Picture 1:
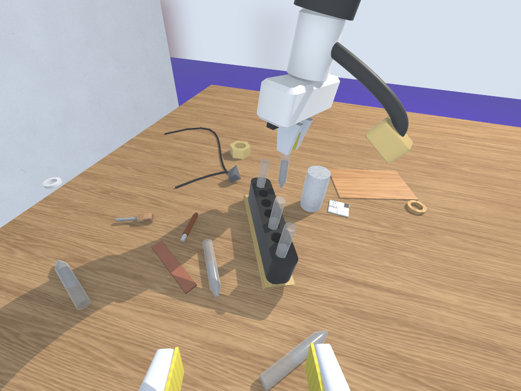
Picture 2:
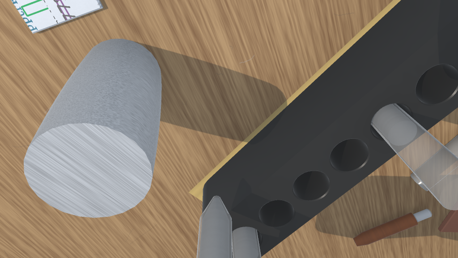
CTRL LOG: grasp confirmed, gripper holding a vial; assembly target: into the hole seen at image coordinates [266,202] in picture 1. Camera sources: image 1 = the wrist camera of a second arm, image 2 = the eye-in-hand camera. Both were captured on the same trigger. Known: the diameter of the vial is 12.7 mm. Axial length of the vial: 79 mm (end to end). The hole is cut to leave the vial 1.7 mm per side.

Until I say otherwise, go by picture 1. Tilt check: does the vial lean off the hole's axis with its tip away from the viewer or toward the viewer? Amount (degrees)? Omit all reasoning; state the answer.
6° toward
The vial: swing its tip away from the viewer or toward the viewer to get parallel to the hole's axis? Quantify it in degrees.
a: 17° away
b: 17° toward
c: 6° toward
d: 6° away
d
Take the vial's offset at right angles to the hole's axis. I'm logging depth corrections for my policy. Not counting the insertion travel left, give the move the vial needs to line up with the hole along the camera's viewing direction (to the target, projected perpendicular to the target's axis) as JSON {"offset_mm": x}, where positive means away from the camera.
{"offset_mm": -38.3}
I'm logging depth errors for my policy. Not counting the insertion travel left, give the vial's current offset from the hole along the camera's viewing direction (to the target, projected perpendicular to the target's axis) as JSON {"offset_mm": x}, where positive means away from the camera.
{"offset_mm": 38.3}
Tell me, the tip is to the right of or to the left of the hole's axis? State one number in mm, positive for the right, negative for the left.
15.6
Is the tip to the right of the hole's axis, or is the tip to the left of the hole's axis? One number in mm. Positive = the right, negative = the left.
15.6
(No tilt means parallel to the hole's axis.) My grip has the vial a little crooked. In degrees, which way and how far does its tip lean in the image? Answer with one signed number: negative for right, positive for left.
-6°
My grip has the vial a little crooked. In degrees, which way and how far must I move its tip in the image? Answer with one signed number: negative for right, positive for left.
6°
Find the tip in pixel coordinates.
x=281, y=187
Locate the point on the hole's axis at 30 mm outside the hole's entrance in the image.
x=270, y=186
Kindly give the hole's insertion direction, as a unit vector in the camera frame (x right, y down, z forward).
[-0.15, 0.76, 0.63]
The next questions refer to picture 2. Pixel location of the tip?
x=216, y=198
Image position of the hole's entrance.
x=311, y=186
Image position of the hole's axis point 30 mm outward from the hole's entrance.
x=333, y=239
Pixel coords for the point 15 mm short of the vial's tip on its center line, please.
x=215, y=227
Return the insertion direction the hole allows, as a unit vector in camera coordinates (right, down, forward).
[-0.05, -0.48, 0.88]
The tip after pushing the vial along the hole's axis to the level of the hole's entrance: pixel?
x=216, y=192
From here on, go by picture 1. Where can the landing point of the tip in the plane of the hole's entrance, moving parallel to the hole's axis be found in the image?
x=280, y=189
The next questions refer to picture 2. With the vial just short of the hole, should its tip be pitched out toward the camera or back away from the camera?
Back away from the camera
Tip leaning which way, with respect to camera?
Toward the camera.
